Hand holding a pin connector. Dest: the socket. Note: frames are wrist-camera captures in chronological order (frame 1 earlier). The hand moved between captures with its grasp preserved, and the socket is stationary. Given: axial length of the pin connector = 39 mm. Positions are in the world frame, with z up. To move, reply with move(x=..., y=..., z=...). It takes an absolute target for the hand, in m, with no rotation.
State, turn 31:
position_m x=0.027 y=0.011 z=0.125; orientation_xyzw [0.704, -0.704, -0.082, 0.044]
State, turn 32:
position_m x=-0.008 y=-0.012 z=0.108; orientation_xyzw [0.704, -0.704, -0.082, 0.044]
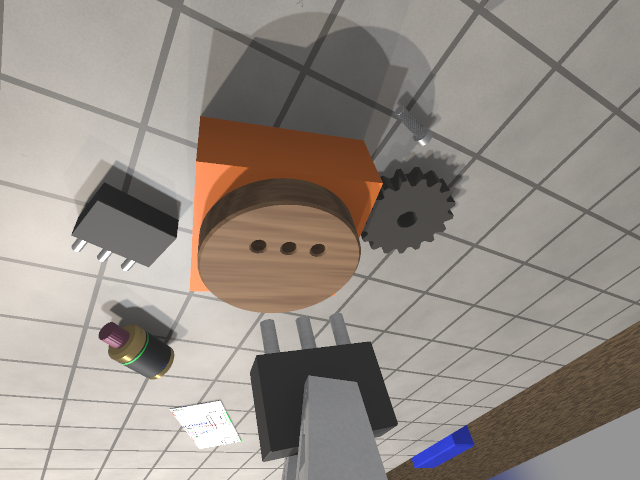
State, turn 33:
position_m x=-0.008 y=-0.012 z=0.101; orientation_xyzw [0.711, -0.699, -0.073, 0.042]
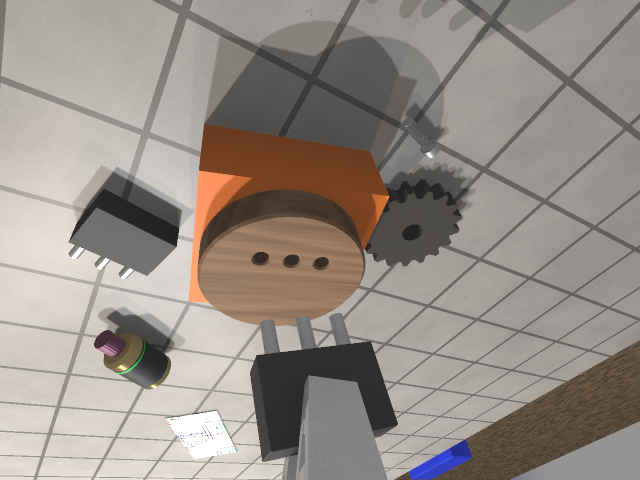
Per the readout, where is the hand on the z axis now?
0.101

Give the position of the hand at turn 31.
x=0.027 y=0.011 z=0.125
